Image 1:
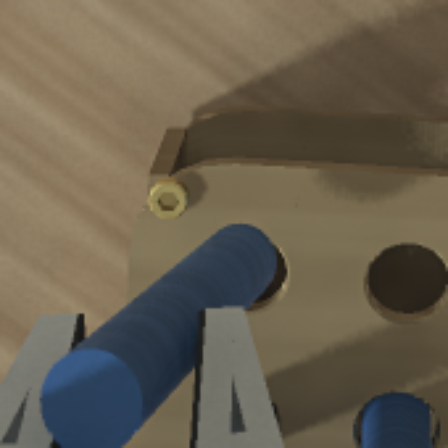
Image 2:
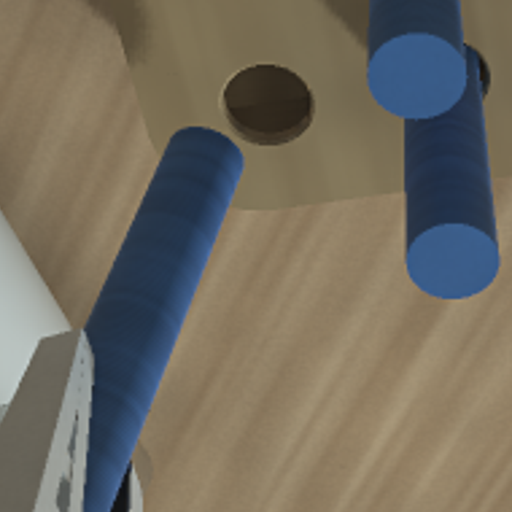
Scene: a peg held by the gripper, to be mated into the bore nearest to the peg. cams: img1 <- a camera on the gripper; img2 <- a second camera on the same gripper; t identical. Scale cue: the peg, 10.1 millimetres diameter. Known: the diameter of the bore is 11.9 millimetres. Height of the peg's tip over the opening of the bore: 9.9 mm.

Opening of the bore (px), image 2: (266, 105)
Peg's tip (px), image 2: (206, 155)
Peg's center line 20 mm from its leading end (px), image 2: (153, 278)
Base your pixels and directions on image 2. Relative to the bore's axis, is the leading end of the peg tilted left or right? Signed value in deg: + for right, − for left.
9.2
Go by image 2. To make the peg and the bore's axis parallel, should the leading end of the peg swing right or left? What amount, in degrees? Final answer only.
9.2 degrees left
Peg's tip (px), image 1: (240, 261)
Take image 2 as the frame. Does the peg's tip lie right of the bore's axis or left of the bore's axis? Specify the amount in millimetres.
6.6 mm left
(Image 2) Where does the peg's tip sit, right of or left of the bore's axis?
Left
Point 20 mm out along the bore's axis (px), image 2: (253, 194)
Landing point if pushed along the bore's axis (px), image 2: (214, 113)
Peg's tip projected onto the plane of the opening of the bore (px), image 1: (247, 227)
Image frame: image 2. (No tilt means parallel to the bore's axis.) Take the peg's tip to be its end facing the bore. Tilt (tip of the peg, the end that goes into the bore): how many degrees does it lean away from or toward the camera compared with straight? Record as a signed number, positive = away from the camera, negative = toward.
-13.6°
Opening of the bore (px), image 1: (245, 274)
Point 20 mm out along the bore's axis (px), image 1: (229, 349)
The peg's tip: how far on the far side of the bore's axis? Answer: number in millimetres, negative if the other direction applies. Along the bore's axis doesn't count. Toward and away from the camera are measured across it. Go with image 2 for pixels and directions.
2.6
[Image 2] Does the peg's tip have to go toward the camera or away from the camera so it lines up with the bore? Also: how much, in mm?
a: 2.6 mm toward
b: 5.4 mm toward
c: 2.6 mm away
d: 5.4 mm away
a
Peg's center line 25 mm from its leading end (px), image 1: (187, 310)
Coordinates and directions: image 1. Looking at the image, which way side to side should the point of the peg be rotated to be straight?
Left
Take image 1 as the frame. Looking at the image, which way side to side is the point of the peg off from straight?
Right
